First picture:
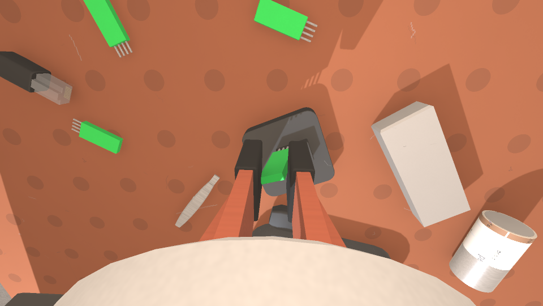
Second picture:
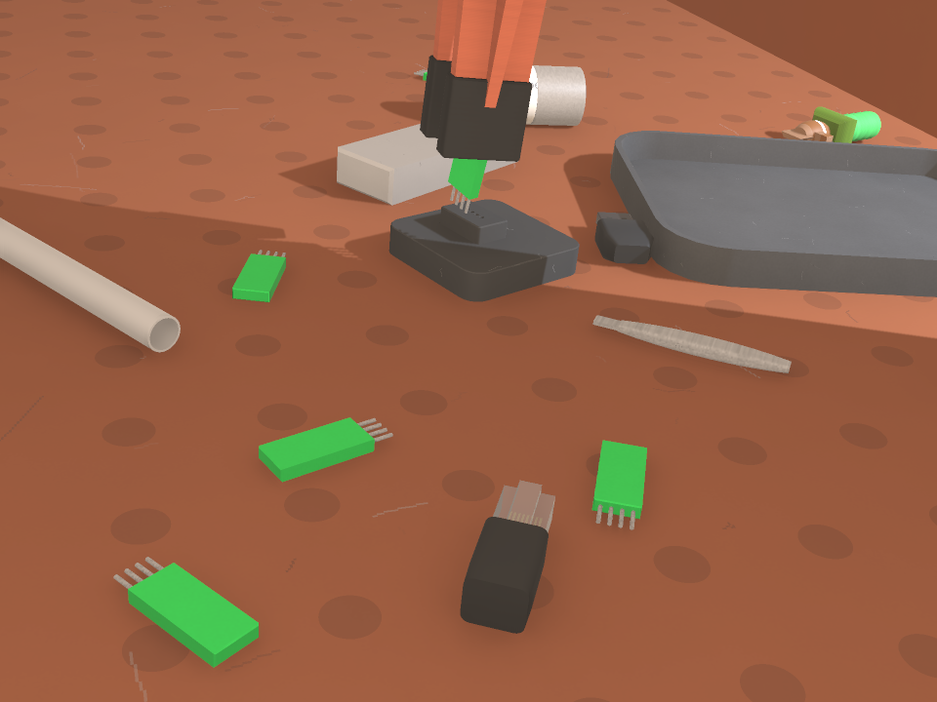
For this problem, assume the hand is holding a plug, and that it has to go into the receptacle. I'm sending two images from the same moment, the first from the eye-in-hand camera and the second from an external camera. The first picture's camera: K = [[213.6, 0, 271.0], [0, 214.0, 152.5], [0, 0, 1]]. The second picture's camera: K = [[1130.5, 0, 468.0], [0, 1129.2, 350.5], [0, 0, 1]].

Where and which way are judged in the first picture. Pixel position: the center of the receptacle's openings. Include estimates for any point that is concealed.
(294, 156)
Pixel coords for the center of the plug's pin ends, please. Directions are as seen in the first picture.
(285, 147)
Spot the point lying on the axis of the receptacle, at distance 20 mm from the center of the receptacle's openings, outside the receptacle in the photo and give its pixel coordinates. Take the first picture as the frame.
(296, 173)
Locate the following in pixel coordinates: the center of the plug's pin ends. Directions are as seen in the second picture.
(458, 206)
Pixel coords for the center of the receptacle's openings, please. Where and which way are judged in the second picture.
(474, 213)
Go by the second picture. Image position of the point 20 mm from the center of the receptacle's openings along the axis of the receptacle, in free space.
(479, 155)
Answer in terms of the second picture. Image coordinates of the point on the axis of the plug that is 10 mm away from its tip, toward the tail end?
(465, 179)
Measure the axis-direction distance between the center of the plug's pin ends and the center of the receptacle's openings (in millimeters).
5.0
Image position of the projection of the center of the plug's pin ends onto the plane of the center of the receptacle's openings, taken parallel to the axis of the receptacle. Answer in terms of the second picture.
(457, 220)
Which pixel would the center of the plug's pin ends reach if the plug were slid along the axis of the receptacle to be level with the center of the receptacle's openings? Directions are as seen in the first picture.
(285, 144)
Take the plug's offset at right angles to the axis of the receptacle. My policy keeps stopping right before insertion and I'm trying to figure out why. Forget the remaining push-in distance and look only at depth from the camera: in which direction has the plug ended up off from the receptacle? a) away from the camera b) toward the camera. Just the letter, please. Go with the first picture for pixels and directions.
b
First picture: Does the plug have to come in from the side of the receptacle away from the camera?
No
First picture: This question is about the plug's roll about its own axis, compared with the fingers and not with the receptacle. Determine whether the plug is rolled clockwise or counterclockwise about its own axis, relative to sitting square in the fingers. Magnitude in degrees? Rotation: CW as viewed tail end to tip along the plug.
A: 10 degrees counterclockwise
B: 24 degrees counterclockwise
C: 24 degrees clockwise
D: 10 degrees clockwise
B
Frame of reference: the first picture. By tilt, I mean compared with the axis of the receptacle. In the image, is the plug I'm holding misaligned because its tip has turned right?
Yes
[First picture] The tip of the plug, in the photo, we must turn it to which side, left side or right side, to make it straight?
left
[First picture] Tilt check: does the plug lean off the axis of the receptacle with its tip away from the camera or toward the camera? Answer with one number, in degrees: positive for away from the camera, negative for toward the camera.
-3
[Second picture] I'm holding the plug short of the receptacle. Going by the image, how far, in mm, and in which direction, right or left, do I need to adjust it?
5.3 mm, right
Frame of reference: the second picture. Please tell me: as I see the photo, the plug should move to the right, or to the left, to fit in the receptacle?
To the right
